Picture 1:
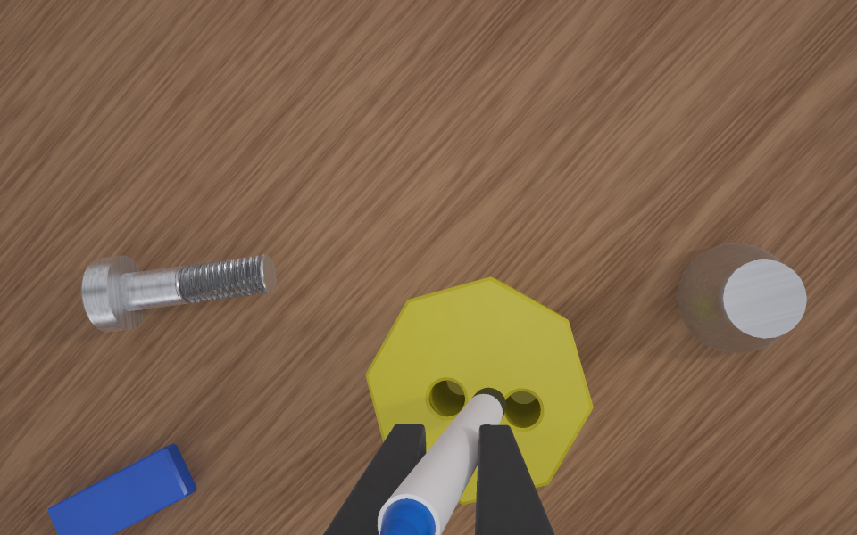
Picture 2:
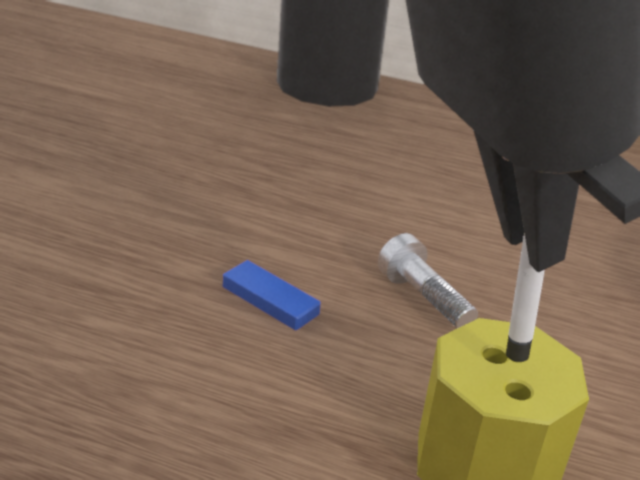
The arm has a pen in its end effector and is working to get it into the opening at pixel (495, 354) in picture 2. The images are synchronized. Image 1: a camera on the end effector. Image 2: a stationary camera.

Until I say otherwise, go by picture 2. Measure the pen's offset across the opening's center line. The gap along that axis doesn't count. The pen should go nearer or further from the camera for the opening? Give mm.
Further, 7.7 mm.
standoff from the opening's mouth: 7.5 mm
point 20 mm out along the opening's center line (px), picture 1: (435, 412)
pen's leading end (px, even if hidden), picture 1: (489, 404)
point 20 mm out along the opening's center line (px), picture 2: (506, 308)
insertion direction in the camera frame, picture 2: [-0.08, 0.83, 0.55]
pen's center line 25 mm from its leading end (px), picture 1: (473, 429)
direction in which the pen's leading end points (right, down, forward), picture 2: [-0.01, 0.86, 0.51]
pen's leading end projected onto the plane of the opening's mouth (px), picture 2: (512, 373)
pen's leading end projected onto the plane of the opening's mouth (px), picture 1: (491, 399)
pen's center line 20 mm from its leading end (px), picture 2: (525, 307)
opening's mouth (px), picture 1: (446, 398)
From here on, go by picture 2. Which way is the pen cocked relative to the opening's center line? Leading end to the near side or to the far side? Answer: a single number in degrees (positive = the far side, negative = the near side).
-1
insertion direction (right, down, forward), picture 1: [0.14, 0.03, 0.99]
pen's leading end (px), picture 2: (517, 357)
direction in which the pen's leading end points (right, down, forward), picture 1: [0.21, -0.01, 0.98]
